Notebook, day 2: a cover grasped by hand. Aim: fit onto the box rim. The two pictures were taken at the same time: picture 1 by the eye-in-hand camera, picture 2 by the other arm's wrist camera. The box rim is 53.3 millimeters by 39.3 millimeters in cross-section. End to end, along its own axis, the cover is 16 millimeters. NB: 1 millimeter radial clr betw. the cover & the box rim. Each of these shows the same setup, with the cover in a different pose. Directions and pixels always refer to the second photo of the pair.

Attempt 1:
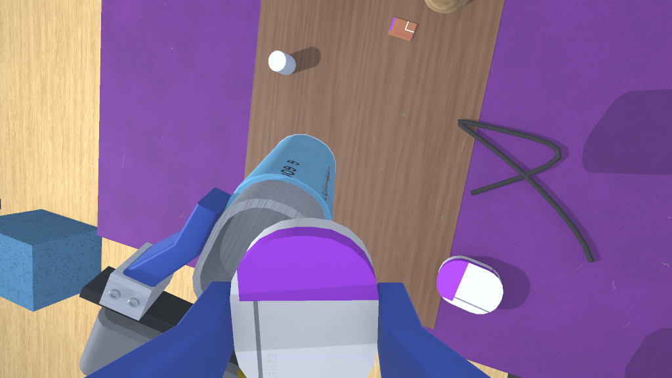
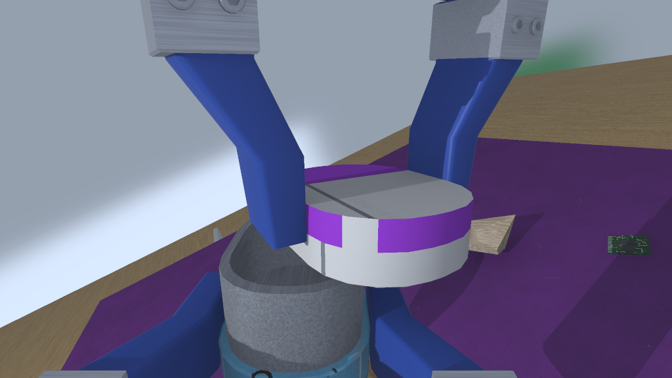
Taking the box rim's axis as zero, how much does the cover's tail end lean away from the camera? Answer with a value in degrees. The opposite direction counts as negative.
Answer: 3
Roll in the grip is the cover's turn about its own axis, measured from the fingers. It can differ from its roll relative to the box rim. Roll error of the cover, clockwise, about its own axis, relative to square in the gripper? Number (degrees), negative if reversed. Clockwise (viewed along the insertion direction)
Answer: 0
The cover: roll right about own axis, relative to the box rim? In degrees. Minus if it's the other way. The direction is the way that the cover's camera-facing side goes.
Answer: 29
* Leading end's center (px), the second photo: (365, 236)
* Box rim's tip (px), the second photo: (296, 241)
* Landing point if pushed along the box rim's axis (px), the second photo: (365, 241)
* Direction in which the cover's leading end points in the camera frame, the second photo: [0.01, 0.97, 0.26]

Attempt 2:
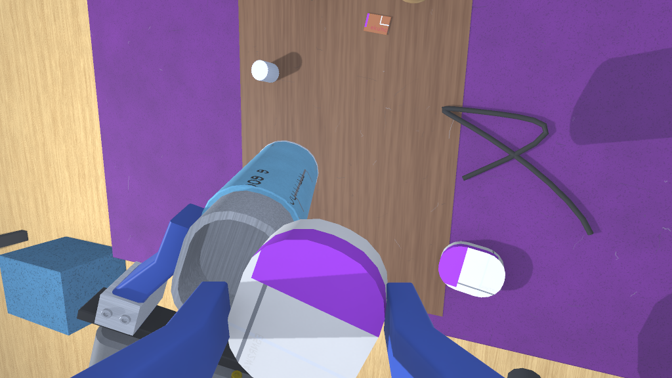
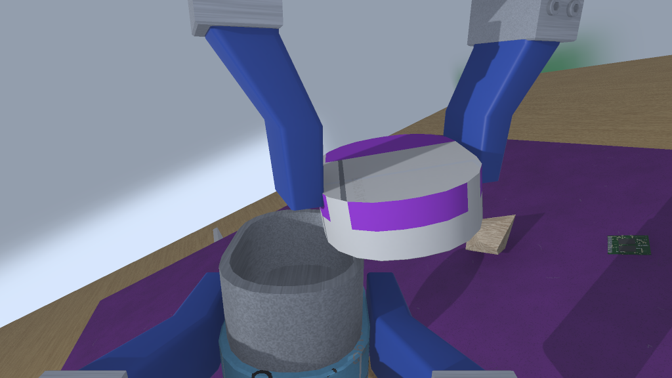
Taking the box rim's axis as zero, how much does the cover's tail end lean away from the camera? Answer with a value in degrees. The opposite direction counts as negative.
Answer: -4
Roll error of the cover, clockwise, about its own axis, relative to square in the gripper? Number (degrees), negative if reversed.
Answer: 22
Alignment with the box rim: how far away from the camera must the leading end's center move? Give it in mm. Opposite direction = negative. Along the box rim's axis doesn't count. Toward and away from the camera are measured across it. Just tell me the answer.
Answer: -10.7
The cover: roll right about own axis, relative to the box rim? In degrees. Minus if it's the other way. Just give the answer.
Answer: 1
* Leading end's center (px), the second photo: (395, 207)
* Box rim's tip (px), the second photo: (296, 241)
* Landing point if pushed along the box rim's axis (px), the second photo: (394, 228)
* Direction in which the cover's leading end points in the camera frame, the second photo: [0.17, 0.92, 0.36]
